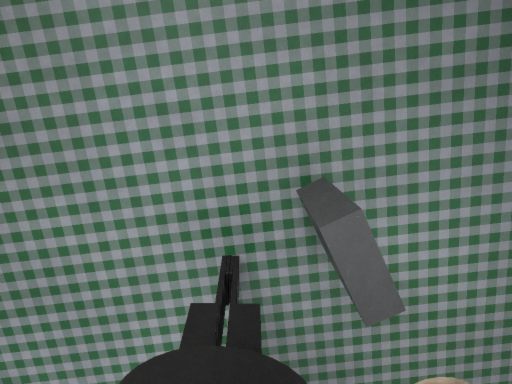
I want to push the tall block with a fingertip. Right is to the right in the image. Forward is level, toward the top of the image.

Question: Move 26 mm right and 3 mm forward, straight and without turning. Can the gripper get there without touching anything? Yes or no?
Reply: Yes

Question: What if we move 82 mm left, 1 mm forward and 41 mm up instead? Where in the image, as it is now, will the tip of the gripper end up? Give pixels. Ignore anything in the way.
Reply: (51, 311)

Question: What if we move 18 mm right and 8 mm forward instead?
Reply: (260, 258)
